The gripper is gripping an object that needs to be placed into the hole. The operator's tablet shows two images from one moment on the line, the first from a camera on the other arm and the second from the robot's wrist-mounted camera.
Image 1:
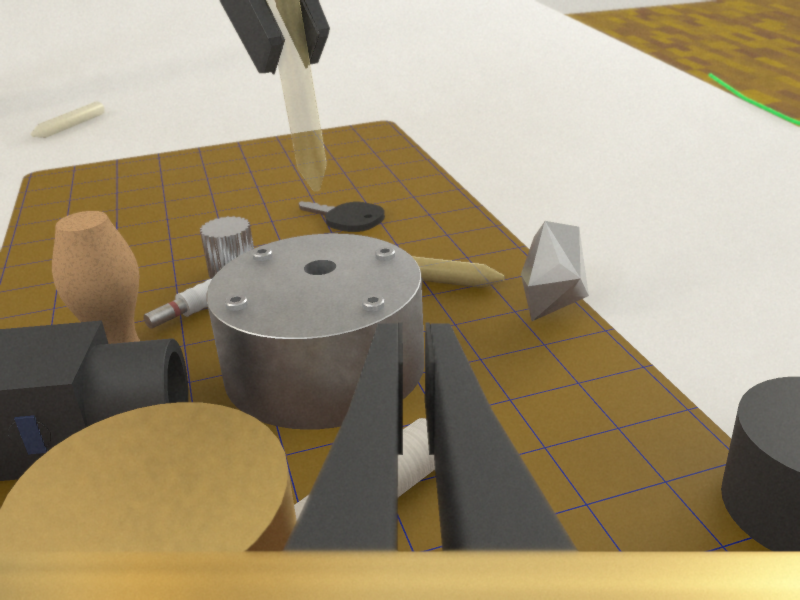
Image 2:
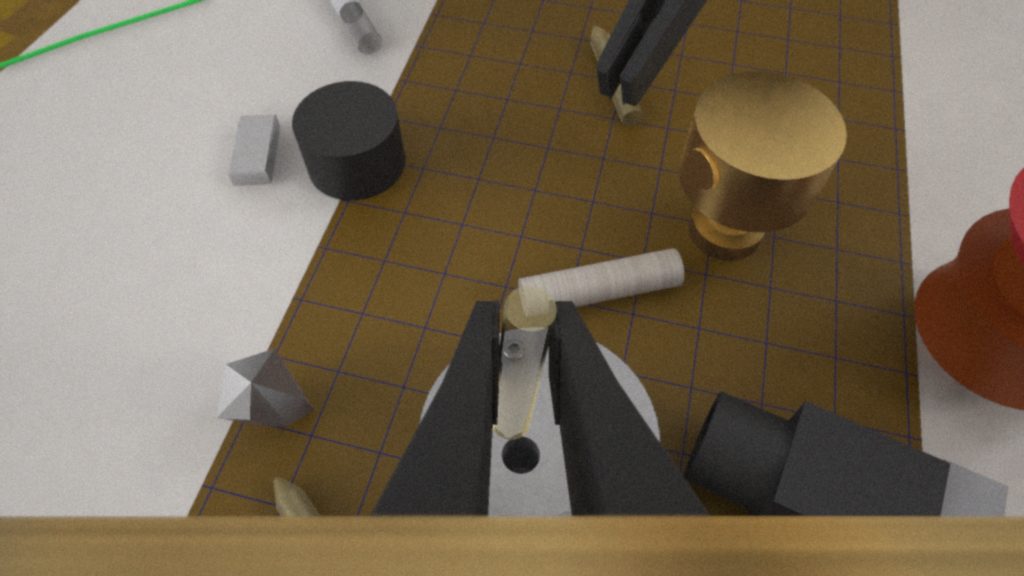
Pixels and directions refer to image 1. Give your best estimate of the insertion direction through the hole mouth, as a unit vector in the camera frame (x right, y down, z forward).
[0.05, 0.86, 0.51]
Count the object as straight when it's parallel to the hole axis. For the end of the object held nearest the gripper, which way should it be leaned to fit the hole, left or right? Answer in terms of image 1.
right
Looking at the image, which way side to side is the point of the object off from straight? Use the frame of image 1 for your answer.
Right
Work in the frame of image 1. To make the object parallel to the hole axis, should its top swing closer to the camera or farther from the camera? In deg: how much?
2° farther
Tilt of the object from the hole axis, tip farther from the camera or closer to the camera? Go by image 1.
farther
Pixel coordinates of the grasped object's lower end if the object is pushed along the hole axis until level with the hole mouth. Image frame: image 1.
[324, 260]
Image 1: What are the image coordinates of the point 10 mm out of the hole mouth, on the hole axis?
[316, 240]
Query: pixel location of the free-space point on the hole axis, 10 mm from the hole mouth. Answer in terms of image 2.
[521, 442]
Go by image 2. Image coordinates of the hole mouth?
[520, 454]
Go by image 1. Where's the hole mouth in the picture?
[320, 267]
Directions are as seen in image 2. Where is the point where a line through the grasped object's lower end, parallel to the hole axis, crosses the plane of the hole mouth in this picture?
[508, 466]
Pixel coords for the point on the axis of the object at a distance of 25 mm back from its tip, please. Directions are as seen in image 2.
[515, 392]
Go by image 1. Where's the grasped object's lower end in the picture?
[316, 189]
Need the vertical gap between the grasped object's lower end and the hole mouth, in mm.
25.6
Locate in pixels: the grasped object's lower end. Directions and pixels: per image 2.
[508, 433]
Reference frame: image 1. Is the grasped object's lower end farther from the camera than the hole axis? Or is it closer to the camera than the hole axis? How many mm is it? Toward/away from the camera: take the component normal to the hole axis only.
4.5 mm farther
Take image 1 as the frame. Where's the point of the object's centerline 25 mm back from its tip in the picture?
[303, 114]
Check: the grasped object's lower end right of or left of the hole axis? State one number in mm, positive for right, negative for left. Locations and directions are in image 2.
-3.3
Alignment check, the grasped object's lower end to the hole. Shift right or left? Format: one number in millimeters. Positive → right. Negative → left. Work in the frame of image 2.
3.3
